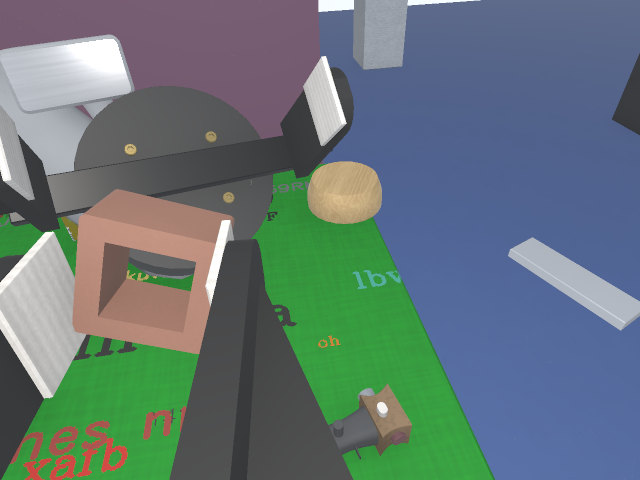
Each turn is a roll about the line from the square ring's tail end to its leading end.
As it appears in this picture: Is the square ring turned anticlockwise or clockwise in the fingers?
clockwise
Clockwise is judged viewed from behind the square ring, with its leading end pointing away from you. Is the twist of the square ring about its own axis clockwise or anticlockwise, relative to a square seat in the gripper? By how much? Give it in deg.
clockwise, 19 deg
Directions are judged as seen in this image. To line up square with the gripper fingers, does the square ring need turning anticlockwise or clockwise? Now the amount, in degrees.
anticlockwise, 19 deg
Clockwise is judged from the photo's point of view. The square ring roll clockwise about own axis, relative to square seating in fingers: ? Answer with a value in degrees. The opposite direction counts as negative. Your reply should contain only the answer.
19
